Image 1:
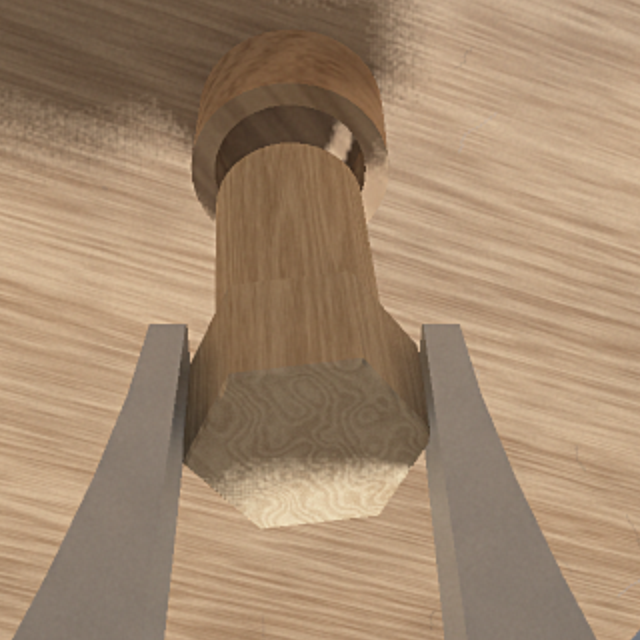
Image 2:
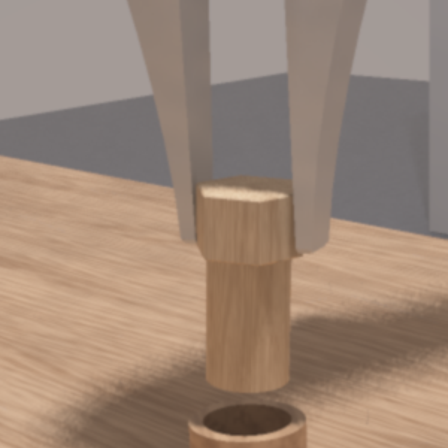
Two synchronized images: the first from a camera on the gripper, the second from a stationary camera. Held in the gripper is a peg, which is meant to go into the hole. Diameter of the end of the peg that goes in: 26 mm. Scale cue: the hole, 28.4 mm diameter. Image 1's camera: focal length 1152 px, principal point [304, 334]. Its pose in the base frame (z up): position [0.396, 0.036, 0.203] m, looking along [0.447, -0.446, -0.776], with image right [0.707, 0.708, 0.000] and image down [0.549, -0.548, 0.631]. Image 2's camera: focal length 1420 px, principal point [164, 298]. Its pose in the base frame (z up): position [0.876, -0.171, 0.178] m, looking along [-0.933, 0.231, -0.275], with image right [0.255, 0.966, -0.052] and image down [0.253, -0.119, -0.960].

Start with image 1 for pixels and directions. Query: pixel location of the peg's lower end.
[289, 207]
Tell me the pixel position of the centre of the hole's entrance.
[290, 173]
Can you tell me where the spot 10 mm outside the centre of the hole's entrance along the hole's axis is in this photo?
[289, 201]
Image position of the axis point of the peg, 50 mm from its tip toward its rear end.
[304, 395]
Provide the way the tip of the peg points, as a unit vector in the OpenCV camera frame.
[-0.05, -0.63, 0.78]
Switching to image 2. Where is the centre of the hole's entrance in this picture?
[247, 419]
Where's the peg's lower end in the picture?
[247, 377]
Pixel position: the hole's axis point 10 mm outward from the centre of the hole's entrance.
[246, 389]
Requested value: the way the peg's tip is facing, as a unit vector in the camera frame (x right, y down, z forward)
[0.01, 0.95, 0.30]
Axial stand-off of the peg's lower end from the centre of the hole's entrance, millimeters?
13.7 mm
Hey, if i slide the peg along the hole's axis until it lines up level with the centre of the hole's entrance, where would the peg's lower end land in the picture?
[249, 418]
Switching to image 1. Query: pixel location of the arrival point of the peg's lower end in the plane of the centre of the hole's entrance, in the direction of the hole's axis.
[290, 167]
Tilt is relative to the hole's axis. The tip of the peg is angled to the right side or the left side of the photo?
It is angled to the left side.
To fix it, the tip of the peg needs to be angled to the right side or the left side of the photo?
It needs to be angled to the right side.
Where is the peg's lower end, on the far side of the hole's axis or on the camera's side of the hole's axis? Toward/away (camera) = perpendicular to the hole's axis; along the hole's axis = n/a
Camera's side
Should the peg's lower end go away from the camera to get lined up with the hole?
Yes
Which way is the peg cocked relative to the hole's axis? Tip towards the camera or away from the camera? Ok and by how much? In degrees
0°
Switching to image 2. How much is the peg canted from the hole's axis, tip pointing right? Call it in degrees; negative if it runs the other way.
-3
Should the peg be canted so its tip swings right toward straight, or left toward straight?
Right
